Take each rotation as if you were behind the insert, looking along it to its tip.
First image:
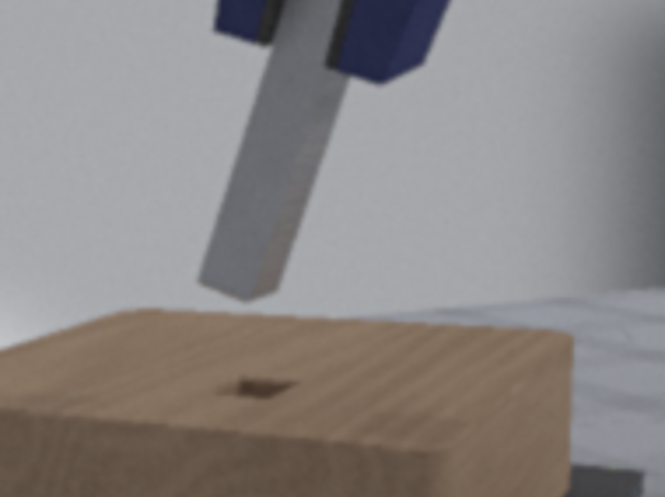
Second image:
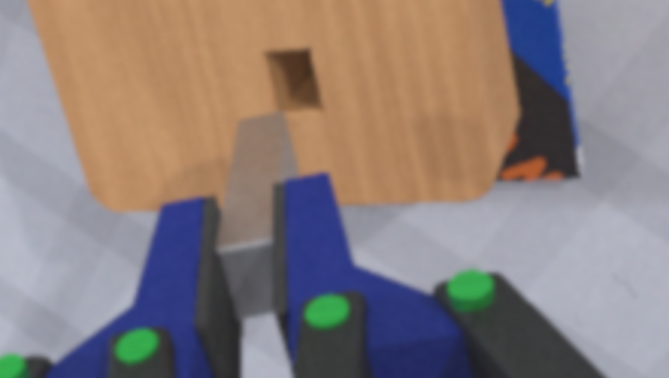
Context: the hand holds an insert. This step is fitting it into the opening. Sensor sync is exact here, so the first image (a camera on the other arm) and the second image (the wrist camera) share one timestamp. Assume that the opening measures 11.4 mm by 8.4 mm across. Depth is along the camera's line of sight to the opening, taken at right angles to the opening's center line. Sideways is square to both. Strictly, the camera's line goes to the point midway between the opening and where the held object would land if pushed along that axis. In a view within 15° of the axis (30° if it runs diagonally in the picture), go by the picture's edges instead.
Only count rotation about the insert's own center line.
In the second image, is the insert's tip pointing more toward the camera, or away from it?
Away
